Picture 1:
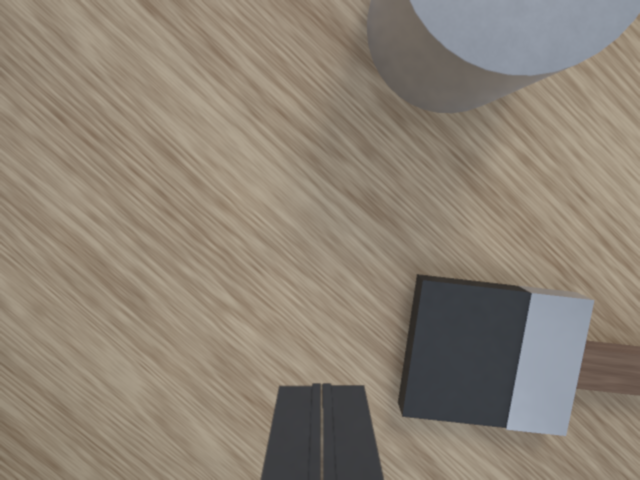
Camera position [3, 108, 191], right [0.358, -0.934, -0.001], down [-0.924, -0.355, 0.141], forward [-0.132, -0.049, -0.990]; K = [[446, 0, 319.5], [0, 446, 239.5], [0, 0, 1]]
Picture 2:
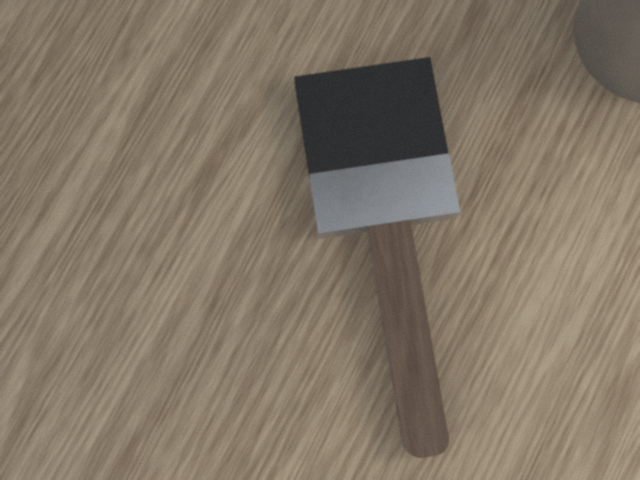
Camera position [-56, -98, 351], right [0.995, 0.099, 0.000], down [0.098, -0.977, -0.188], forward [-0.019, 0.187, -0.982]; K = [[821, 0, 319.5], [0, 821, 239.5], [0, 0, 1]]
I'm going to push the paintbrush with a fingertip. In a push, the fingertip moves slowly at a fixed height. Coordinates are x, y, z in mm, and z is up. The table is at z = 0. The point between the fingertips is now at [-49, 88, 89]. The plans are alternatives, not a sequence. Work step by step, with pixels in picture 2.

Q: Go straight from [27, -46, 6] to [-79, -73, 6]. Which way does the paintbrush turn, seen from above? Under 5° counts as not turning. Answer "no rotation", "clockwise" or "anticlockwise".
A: Center of mass: [385, 209]
Path: [527, 292] to [271, 331]
Looking along the push, its line passes 44 mm left of the center of mass.
Pushing on the left turns it clockwise.
Answer: clockwise

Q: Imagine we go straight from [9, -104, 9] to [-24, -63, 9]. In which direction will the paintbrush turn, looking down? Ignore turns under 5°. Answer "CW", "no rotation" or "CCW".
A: Center of mass: [385, 209]
Path: [477, 427] to [403, 319]
Looking along the push, its line passes 21 mm left of the center of mass.
Pushing on the left turns it clockwise.
Answer: CW
